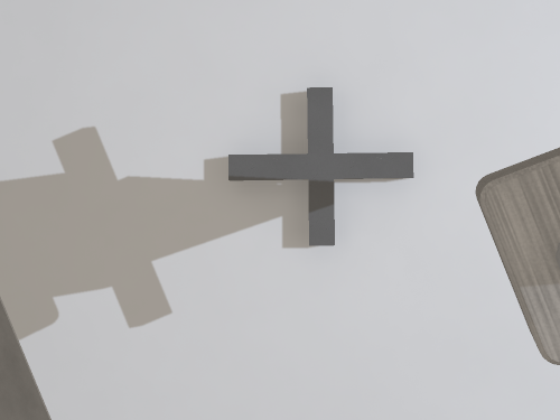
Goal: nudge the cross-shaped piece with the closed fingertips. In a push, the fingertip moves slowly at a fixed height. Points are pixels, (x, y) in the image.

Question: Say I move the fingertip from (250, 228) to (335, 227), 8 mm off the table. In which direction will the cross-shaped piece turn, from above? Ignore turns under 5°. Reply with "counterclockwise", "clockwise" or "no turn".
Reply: counterclockwise
